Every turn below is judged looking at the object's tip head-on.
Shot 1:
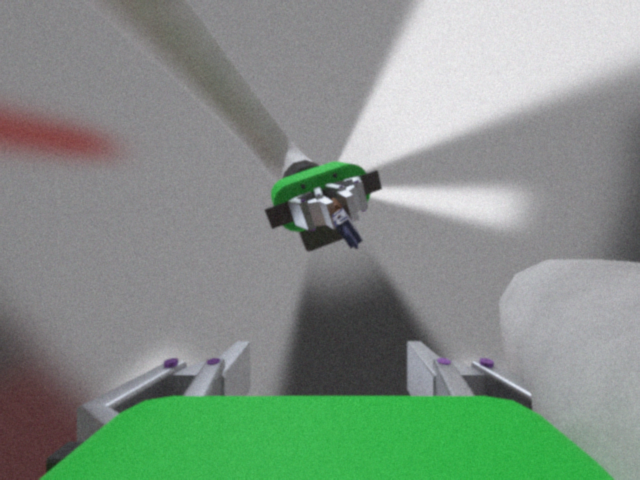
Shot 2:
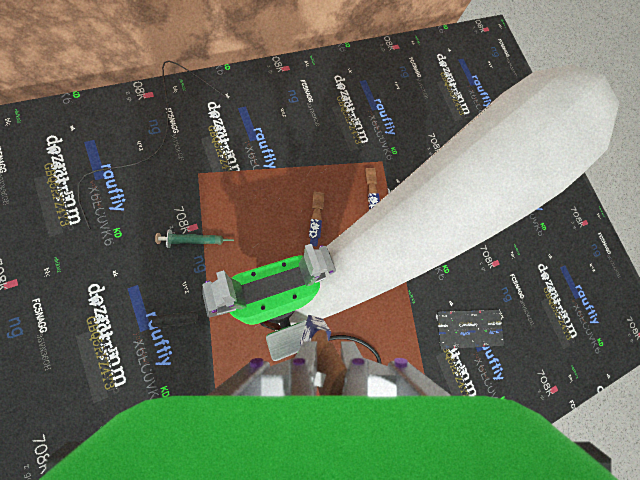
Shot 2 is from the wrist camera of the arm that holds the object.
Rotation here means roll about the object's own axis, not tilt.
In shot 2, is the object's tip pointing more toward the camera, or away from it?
Away

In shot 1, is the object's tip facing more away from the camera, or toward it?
Toward

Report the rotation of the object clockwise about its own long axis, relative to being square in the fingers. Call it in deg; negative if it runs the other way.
-17
